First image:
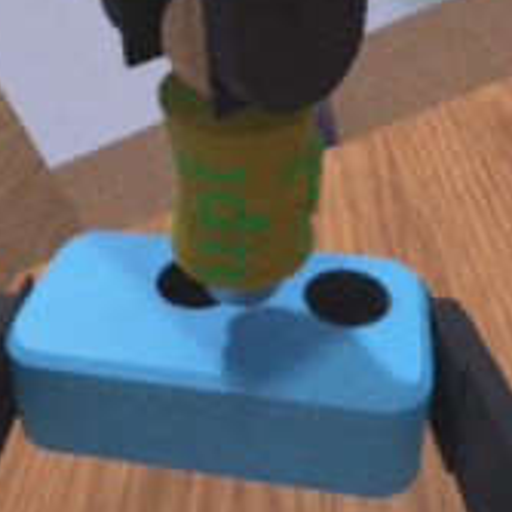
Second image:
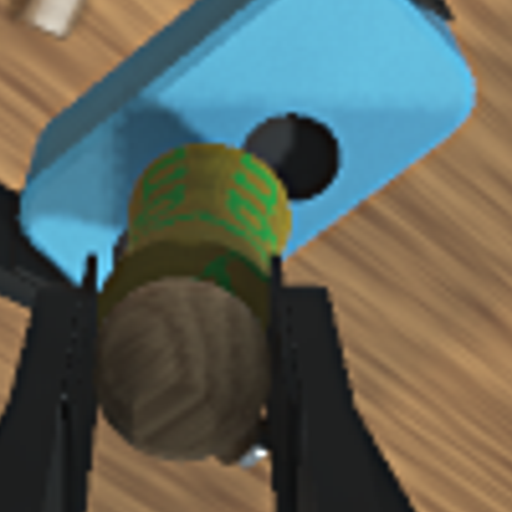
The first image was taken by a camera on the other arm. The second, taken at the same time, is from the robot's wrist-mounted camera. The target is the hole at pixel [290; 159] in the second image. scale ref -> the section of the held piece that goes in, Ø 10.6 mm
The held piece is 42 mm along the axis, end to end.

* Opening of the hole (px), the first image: [198, 280]
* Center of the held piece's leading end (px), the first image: [243, 277]
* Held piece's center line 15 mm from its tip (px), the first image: [241, 186]
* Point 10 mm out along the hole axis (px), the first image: [195, 221]
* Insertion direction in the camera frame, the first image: [0.00, 0.90, 0.43]
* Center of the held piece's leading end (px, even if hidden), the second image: [214, 190]
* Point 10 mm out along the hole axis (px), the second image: [296, 203]
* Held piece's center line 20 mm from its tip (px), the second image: [198, 278]
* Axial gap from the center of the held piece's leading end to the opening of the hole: 5.7 mm
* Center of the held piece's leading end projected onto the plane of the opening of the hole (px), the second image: [214, 165]
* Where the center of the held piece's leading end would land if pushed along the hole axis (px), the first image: [243, 312]

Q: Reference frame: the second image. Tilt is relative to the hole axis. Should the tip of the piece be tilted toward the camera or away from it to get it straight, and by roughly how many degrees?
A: Toward the camera, 5°

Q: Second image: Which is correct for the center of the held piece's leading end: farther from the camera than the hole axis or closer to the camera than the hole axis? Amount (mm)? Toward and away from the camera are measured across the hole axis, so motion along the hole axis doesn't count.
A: 0.2 mm farther

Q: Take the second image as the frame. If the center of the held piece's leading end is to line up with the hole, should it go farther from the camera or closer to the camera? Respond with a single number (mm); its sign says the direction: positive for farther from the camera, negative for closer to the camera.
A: -0.2

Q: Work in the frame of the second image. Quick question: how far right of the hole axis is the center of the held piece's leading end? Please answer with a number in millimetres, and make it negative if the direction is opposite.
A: -9.1

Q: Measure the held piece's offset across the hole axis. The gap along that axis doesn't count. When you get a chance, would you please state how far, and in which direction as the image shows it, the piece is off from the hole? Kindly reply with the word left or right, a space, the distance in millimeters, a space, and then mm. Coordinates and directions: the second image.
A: left 9.1 mm

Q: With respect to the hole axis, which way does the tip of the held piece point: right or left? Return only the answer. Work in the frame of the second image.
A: Right
